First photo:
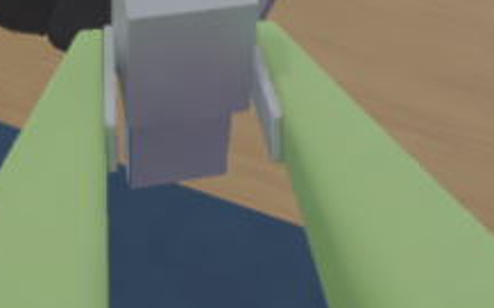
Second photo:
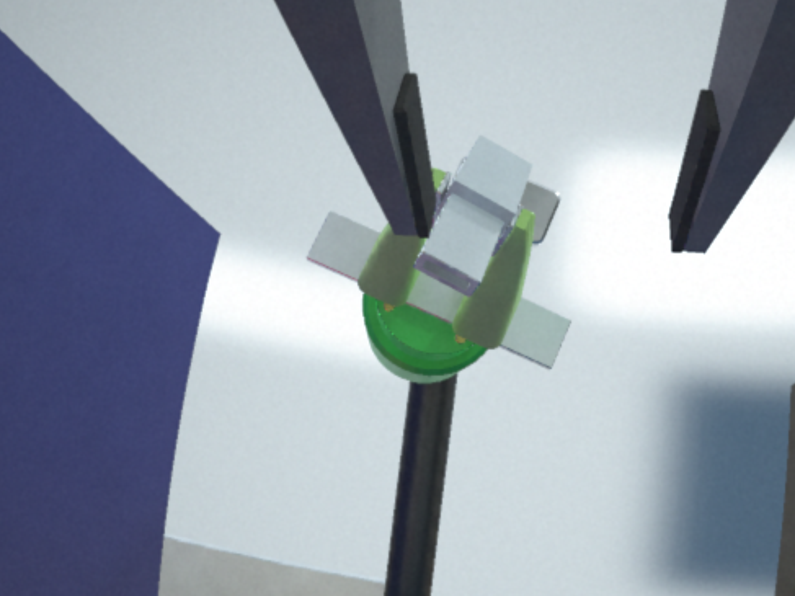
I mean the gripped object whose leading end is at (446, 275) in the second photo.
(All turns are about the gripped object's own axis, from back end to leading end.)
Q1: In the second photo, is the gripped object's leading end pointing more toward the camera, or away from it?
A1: Toward
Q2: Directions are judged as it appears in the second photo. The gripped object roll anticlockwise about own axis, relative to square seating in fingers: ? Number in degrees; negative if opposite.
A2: -6
